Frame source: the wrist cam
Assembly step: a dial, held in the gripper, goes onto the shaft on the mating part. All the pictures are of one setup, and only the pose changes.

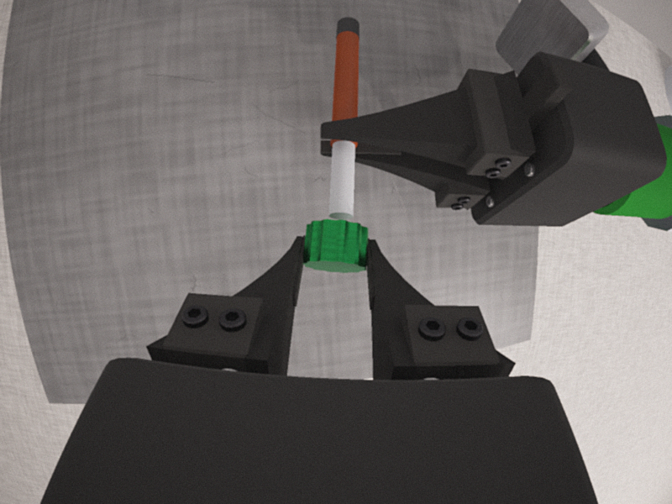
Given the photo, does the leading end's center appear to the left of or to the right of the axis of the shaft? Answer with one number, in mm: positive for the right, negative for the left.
-0.9
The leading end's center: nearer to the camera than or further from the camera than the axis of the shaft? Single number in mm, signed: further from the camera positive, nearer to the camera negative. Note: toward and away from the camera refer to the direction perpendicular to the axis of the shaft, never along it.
-1.6
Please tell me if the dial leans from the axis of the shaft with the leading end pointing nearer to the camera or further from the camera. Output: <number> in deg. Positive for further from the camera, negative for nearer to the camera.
0
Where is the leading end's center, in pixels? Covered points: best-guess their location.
[337, 228]
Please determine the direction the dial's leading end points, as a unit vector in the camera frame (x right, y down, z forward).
[0.08, -0.97, 0.22]

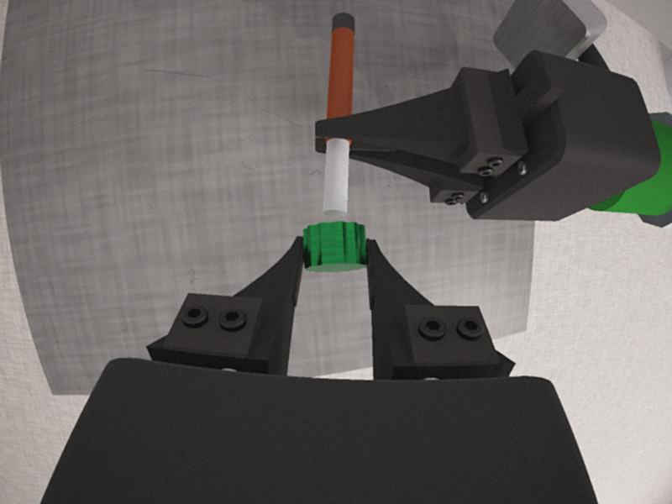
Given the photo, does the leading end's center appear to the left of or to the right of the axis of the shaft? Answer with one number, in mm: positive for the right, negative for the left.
+0.1
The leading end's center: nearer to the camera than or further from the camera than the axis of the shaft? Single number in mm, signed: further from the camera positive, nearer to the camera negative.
-4.0
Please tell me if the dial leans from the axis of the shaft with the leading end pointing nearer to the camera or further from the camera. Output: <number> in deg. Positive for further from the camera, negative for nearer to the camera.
0
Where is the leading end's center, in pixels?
[334, 229]
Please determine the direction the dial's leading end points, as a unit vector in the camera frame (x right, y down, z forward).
[-0.05, -0.98, 0.18]

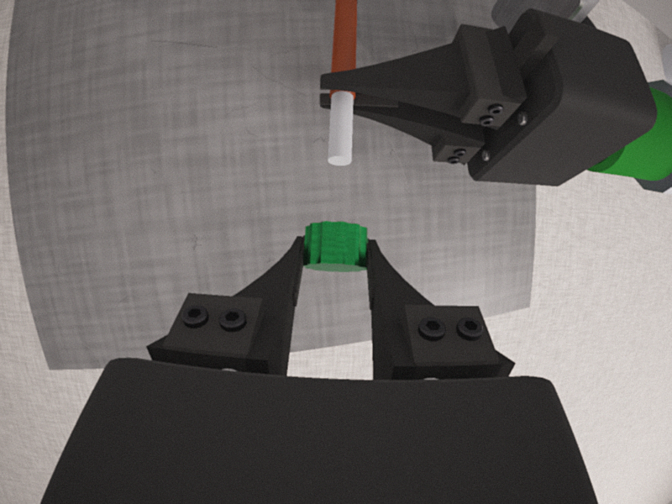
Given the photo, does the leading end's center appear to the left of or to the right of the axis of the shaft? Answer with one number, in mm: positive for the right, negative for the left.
0.0
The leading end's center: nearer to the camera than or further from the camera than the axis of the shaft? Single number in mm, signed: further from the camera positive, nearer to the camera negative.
0.0
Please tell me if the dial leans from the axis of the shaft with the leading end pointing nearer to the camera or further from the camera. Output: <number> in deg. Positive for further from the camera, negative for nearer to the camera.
0
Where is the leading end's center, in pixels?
[336, 229]
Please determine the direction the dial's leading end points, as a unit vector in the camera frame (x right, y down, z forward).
[0.05, -0.98, 0.19]

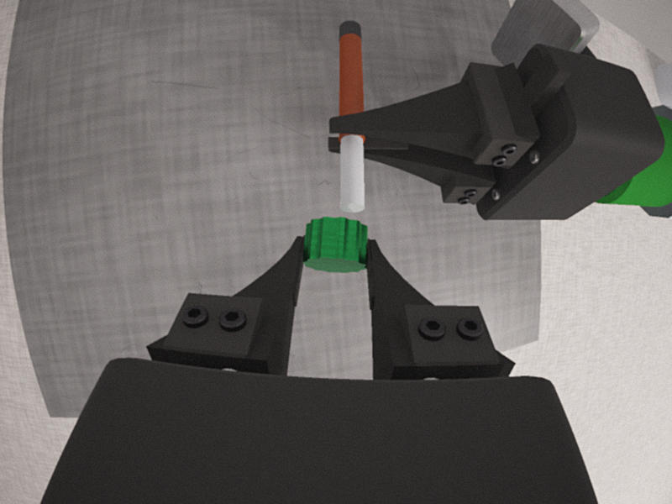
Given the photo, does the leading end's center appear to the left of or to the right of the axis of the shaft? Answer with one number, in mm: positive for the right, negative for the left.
-5.1
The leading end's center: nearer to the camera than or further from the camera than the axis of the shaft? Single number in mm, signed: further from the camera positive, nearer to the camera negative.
-0.4
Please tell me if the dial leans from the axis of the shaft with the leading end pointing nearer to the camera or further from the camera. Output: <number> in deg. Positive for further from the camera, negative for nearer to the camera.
0
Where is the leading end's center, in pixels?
[337, 227]
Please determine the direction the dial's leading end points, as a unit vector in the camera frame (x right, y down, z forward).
[0.07, -0.96, 0.28]

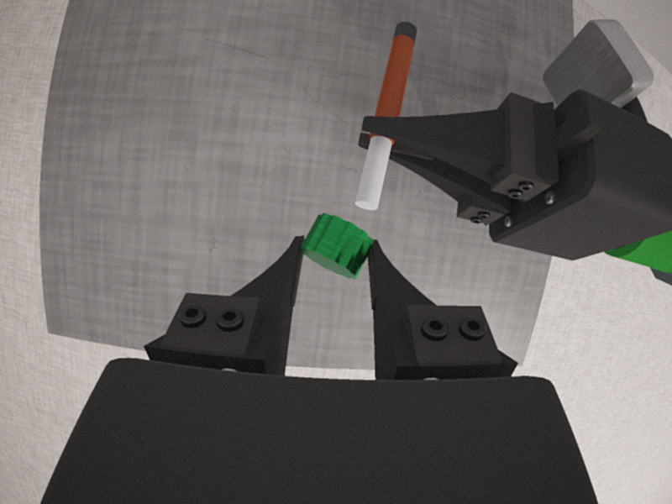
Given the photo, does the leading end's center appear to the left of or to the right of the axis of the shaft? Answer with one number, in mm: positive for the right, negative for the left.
-4.9
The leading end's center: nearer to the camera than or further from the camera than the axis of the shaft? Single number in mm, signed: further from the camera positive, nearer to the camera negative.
-7.2
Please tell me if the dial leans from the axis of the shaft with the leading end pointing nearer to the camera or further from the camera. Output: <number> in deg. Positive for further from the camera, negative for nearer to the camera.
+1
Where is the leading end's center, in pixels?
[345, 229]
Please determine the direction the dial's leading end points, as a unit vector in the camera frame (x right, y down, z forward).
[0.46, -0.87, 0.21]

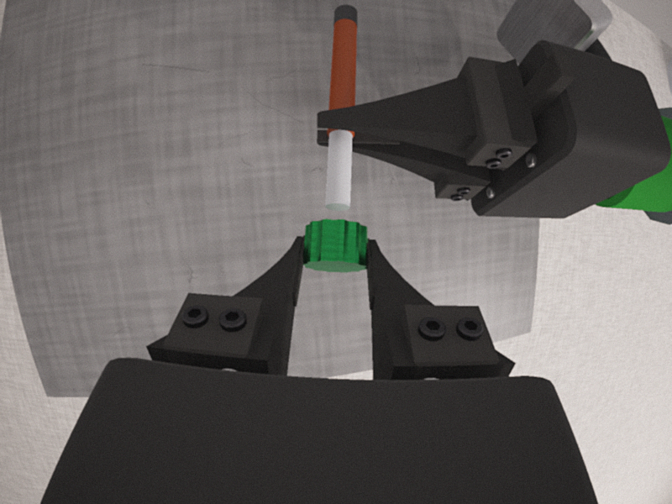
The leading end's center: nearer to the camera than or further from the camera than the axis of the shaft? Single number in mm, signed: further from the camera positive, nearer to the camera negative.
+1.8
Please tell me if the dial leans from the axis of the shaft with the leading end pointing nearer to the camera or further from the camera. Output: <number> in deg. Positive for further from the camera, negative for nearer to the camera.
+2
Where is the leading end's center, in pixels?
[336, 228]
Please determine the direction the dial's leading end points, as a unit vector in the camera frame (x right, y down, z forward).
[0.05, -0.97, 0.23]

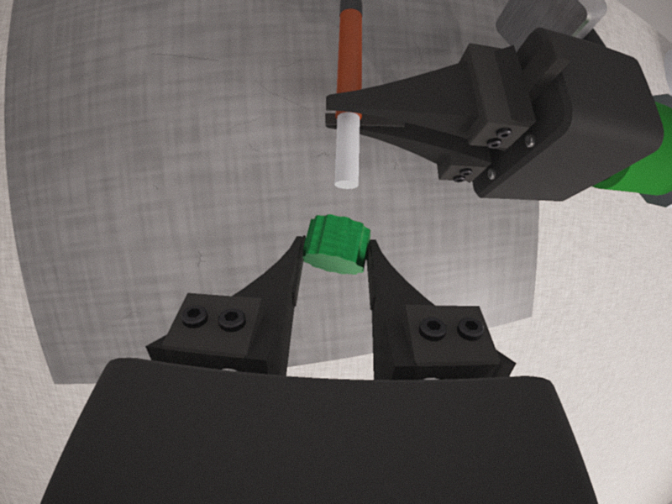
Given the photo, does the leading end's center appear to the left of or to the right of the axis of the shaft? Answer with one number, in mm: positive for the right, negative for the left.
-1.5
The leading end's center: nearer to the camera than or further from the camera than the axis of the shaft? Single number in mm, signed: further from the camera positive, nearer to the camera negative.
-1.1
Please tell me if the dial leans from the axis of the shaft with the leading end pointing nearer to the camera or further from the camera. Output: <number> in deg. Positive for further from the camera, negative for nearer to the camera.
+7
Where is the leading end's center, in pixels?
[340, 227]
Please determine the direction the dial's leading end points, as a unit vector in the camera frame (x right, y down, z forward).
[0.21, -0.93, 0.30]

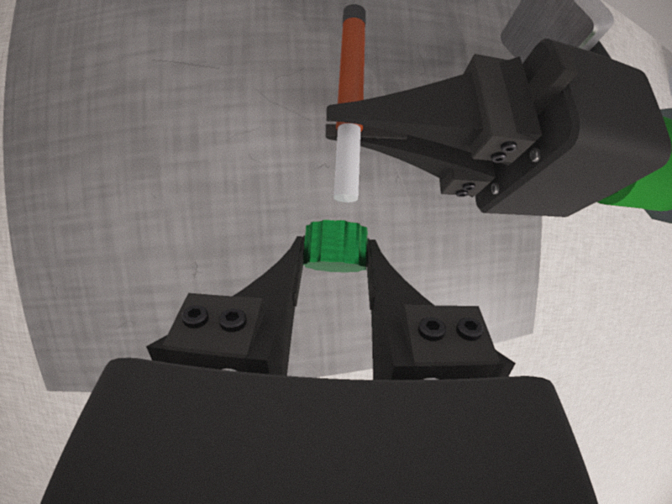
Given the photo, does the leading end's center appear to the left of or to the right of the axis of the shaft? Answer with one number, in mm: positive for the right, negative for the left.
-2.4
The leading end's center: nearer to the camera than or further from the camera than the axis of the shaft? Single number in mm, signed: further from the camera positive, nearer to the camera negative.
+1.1
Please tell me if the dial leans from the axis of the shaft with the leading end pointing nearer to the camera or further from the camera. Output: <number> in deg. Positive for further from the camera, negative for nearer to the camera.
0
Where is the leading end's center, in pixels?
[336, 228]
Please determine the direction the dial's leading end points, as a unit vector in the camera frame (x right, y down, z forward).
[0.06, -0.97, 0.22]
